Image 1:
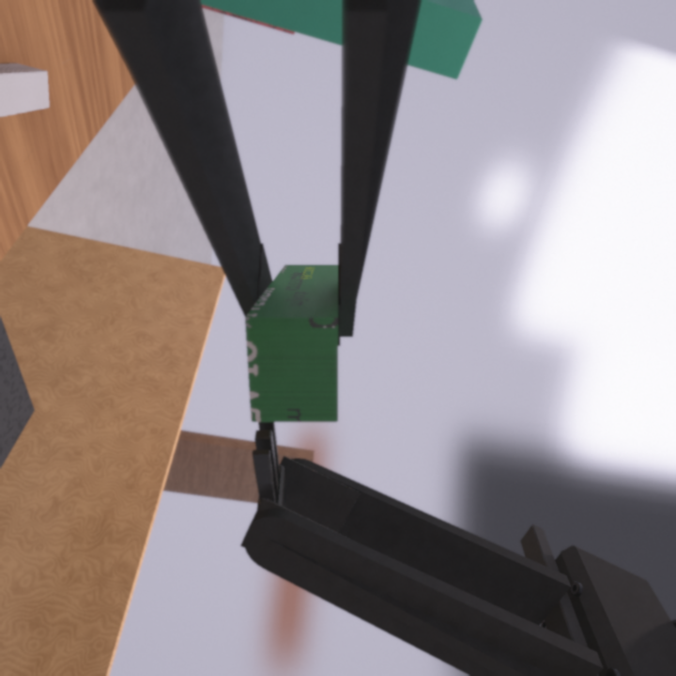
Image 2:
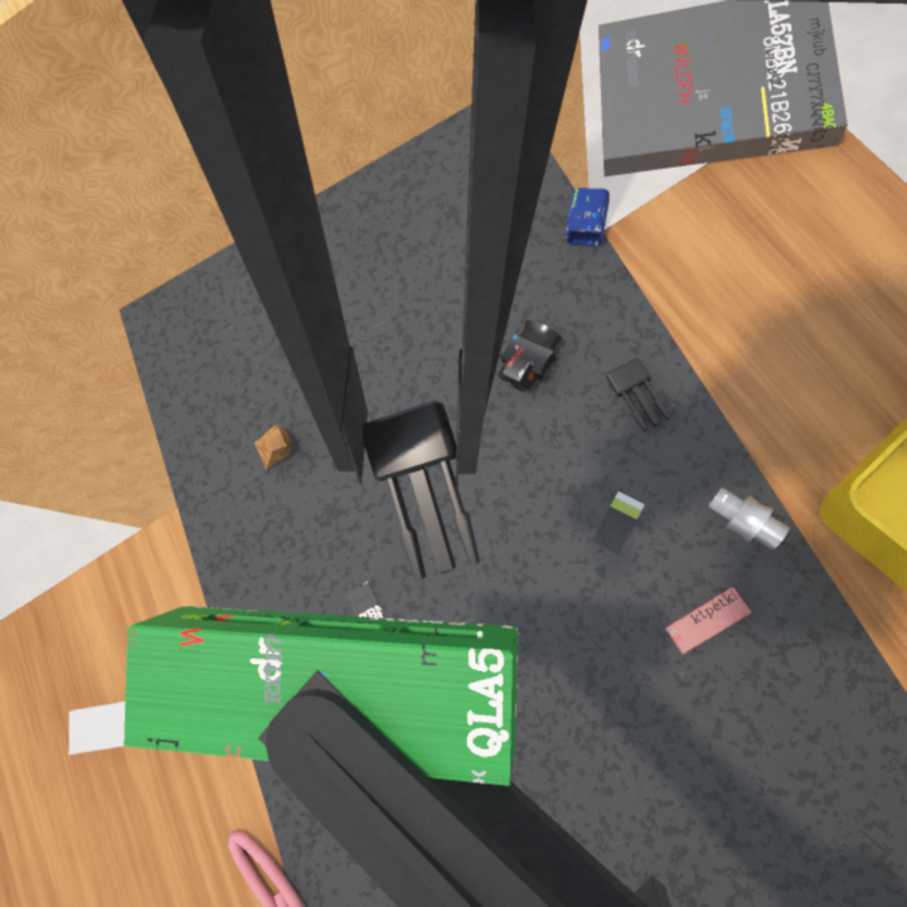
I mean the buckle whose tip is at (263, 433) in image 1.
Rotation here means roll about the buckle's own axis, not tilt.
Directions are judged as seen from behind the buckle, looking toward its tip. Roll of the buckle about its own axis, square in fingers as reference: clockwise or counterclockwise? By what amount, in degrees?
11° clockwise
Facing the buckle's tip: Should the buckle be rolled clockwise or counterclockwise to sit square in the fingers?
Clockwise
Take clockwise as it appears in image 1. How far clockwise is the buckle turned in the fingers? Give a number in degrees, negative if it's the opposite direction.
-11
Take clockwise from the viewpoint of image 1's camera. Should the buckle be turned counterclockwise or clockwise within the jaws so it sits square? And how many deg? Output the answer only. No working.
11° clockwise
